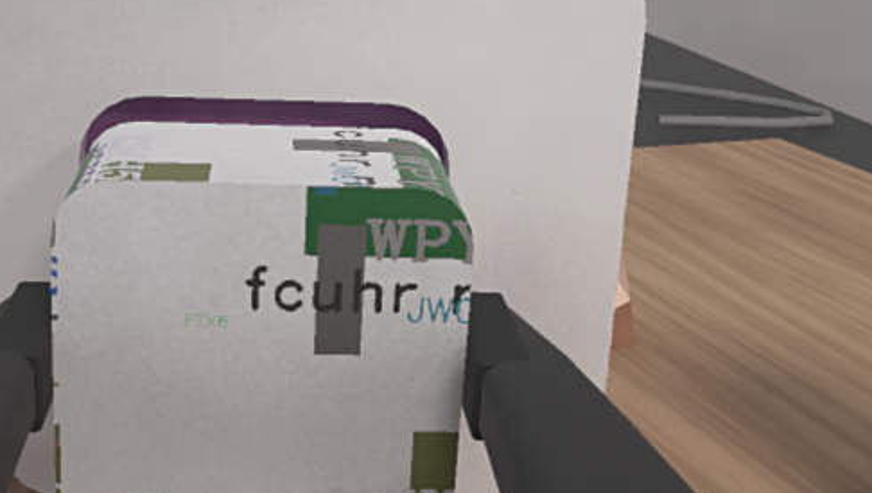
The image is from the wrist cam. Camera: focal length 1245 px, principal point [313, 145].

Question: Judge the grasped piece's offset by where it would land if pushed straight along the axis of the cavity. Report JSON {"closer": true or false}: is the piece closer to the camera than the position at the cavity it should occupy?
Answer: {"closer": true}
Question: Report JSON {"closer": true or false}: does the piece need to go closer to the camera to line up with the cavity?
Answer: {"closer": false}
